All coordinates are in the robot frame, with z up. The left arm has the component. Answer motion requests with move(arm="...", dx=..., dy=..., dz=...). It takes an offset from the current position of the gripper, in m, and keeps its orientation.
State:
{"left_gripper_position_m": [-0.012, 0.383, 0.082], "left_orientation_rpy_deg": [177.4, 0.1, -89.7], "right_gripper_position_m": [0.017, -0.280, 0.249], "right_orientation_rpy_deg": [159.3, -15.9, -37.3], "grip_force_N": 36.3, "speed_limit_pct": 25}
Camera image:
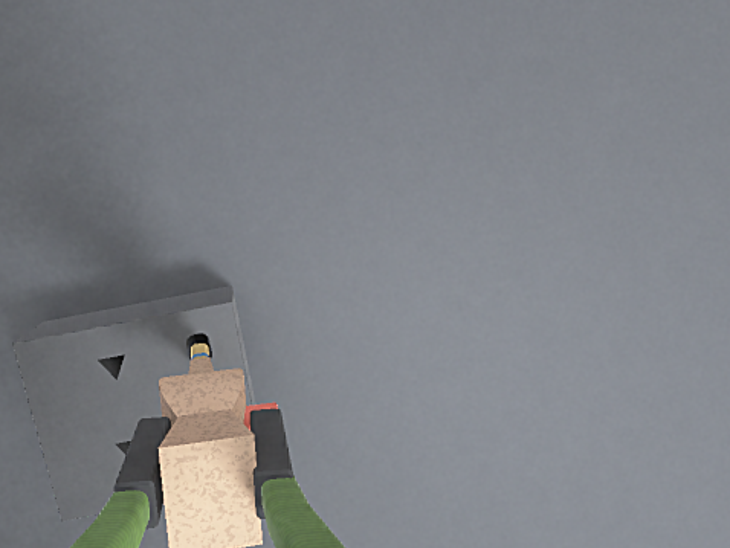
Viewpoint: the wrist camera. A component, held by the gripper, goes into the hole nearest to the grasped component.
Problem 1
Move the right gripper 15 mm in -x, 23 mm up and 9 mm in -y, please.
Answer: move(arm="right", dx=-0.015, dy=-0.009, dz=0.023)
